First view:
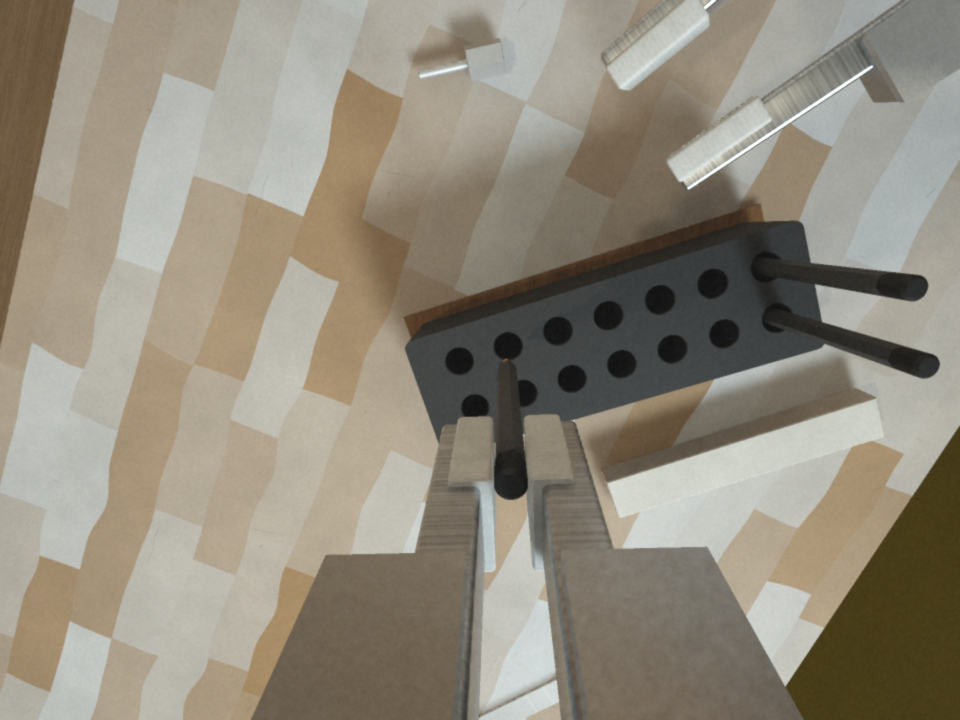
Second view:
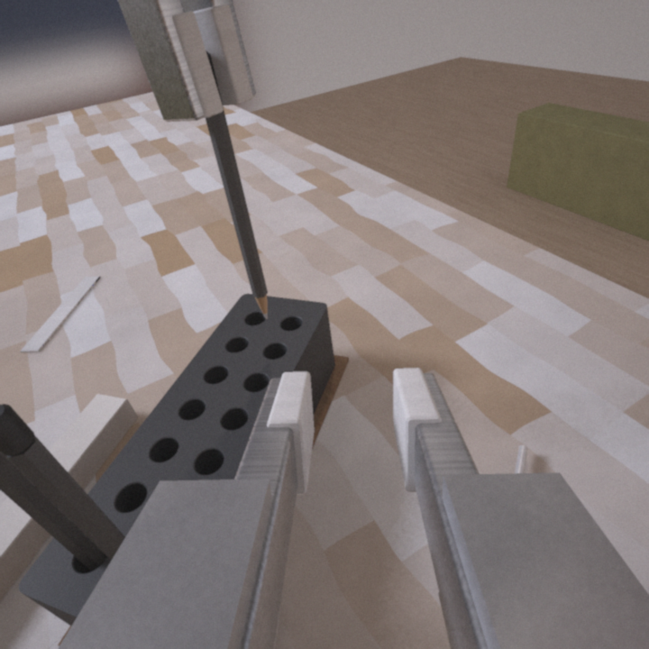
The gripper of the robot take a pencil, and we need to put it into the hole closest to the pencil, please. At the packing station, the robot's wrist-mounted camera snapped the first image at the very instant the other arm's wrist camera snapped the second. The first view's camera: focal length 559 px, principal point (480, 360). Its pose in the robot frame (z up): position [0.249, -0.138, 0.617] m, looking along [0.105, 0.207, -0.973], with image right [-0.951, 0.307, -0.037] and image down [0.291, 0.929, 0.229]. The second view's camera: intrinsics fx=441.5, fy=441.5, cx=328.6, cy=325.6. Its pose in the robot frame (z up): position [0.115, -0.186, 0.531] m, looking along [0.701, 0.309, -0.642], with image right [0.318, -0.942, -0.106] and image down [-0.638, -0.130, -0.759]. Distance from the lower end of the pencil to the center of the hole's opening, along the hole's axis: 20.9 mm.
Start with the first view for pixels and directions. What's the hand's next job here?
It's lined up and straight, so push it straight in.

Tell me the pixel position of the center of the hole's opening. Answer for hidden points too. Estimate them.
(507, 346)

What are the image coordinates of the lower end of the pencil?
(506, 359)

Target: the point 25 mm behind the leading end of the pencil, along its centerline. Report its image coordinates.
(507, 375)

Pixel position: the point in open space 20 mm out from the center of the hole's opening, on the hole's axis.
(508, 356)

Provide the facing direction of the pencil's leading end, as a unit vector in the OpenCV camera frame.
[0.04, -0.23, 0.97]

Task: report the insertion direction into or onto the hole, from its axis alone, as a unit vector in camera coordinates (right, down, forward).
[0.04, -0.23, 0.97]

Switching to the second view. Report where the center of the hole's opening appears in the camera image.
(275, 350)

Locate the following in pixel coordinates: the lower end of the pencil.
(266, 318)

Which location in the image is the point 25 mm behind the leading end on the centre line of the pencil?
(256, 277)

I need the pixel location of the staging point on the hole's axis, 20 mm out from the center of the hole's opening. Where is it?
(267, 321)

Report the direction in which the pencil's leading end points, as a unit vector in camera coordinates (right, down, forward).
[0.11, 0.76, 0.64]

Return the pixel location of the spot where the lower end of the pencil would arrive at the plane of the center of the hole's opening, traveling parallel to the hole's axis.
(274, 348)

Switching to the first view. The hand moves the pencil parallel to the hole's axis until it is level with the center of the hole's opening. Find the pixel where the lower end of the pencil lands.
(506, 348)

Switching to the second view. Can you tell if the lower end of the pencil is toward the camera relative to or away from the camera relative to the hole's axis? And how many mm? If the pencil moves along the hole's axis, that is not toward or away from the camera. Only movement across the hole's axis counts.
1.5 mm away

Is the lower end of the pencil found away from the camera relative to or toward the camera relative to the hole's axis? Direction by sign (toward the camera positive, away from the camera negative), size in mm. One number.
-1.5
